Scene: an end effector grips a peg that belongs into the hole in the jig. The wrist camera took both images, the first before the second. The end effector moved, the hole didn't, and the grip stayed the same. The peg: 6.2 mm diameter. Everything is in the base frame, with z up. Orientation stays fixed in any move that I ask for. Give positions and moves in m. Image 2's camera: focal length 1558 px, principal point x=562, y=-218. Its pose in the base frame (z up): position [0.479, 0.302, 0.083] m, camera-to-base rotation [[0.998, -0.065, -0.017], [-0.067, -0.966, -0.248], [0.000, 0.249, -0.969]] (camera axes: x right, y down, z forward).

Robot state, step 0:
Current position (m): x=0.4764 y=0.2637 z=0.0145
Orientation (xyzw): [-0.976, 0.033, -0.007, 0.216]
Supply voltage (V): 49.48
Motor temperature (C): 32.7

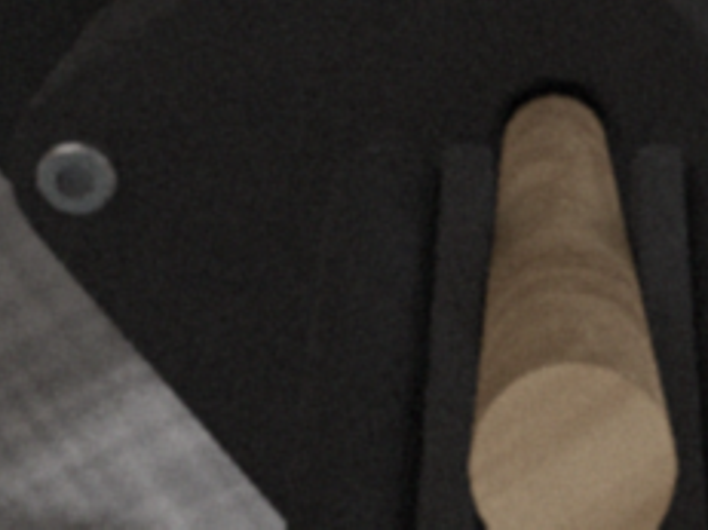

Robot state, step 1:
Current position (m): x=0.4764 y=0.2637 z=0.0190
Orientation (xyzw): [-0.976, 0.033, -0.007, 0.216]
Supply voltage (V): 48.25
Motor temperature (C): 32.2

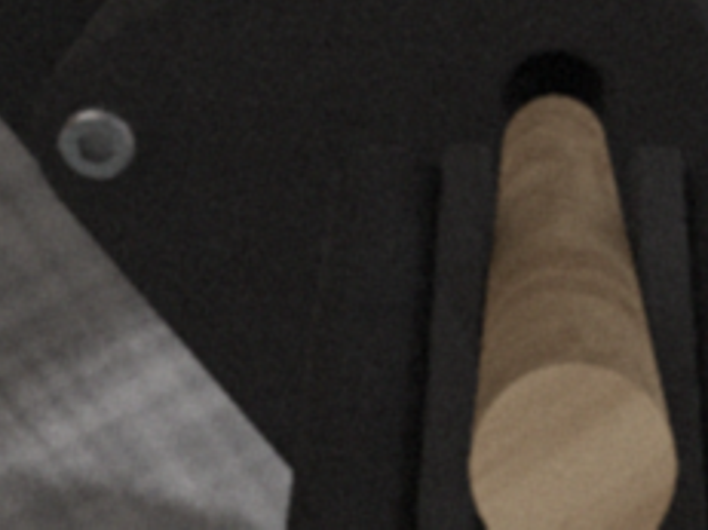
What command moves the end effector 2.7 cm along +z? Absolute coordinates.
x=0.4764 y=0.2637 z=0.0460

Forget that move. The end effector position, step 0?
x=0.4764 y=0.2637 z=0.0145

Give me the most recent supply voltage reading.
48.25 V
